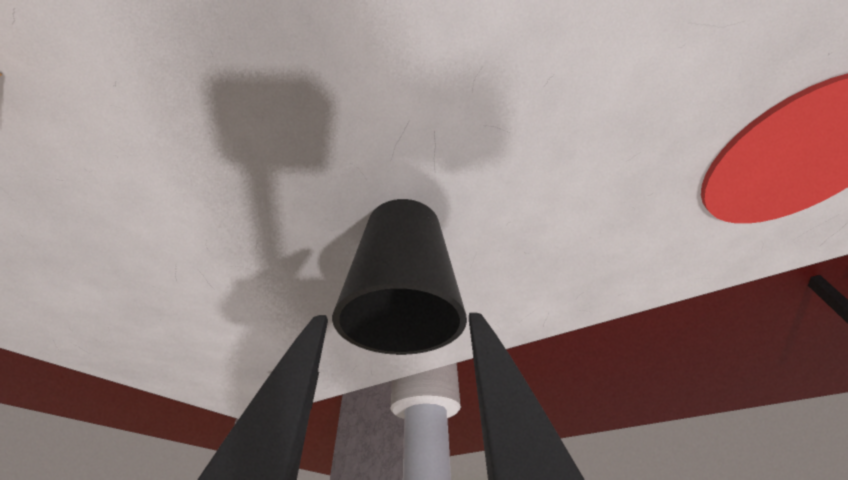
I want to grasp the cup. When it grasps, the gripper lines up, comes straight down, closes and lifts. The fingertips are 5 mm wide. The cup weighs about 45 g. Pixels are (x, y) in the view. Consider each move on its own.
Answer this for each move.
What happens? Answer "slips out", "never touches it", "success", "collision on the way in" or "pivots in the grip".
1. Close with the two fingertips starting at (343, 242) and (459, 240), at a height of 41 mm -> slips out
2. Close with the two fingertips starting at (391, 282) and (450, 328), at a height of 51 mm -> success
